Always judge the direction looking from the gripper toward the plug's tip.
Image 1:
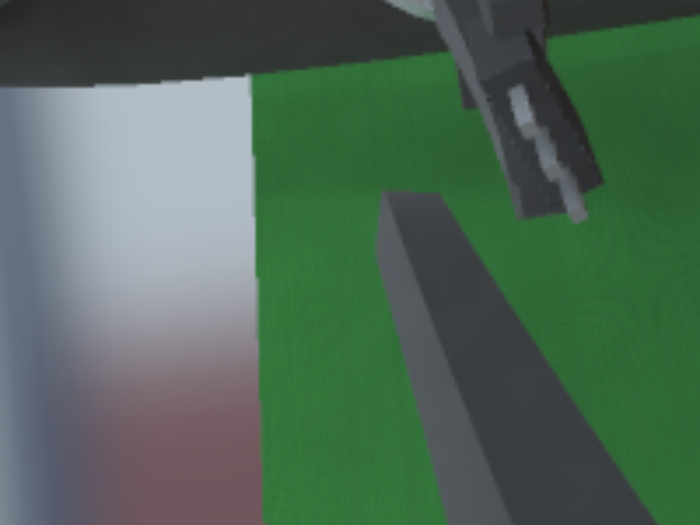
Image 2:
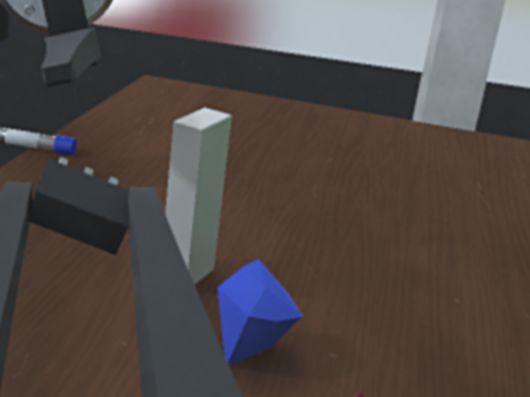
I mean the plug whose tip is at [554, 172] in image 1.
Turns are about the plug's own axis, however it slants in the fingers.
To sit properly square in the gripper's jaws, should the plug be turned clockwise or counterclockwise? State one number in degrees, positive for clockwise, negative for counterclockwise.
-19
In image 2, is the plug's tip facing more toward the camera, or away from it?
Away
